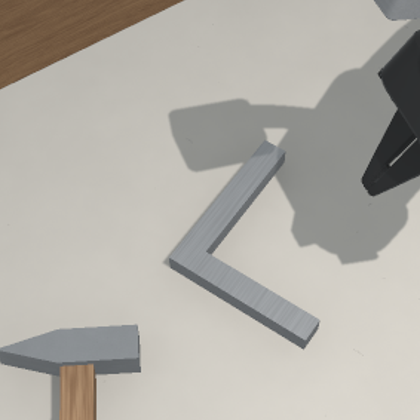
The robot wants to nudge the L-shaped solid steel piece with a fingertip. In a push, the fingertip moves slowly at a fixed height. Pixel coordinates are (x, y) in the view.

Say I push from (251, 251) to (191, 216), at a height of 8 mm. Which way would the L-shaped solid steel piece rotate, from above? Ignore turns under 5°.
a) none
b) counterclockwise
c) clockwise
a

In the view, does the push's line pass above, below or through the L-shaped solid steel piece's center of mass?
Through it

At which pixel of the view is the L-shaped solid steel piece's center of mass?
(239, 246)
